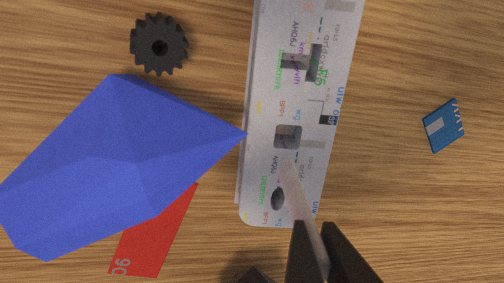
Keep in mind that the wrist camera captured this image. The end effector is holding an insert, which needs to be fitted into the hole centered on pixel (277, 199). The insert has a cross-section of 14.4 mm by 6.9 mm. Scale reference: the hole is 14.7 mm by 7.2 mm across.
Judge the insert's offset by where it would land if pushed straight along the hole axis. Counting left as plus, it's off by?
-7.2 mm
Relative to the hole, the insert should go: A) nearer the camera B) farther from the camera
B
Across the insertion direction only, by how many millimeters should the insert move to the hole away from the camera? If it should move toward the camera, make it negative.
+21.2 mm
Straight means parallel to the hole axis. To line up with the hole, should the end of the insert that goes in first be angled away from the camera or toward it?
away
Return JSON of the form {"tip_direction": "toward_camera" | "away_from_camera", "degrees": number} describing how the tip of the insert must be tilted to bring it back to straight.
{"tip_direction": "away_from_camera", "degrees": 4}
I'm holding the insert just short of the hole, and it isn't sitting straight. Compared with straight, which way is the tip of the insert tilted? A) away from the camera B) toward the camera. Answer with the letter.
B
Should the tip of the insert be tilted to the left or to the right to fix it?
The tip should be tilted to the right.
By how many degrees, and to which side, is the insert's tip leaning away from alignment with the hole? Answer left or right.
2 degrees, left
